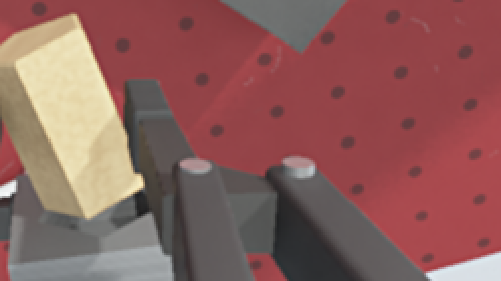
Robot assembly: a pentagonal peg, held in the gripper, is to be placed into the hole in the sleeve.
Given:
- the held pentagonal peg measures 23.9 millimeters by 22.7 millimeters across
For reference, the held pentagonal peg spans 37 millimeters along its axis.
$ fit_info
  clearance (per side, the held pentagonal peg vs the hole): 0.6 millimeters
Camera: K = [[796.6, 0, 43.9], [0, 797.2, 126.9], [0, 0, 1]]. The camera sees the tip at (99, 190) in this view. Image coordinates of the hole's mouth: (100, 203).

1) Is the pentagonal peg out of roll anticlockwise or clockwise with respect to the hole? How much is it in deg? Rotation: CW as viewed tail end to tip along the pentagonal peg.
clockwise, 14 deg
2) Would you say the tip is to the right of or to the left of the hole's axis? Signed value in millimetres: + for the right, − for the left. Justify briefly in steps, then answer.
Tip at (99, 190), hole at (100, 203)
Gap along the axis ≈ 3.0 mm
Pushed straight in, it lands at (101, 202)
Its miss has a component of 0.7 px to the right
Scale that way ≈ 4.56 px/mm
Offset = 0.7 / 4.56 = 0.2 mm
Final answer: 0.2
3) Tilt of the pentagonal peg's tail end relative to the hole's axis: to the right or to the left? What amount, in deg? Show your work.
Tip at (99, 190)
30 mm back along its center line: (44, 69)
If it were straight, that would be at (79, 60)
The difference has a component of 36.0 px to the left
At about 4.87 px/mm, that's 36.0 / 4.87 = 7.4 mm
Its tail end leans asin(7.4 / 30) = 14° that way, so its tip points to the right
Final answer: left, 14 deg
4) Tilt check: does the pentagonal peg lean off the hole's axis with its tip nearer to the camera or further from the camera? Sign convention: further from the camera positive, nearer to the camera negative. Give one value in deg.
-1
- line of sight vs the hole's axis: 62 deg
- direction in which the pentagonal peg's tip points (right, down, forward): [0.40, 0.86, 0.33]
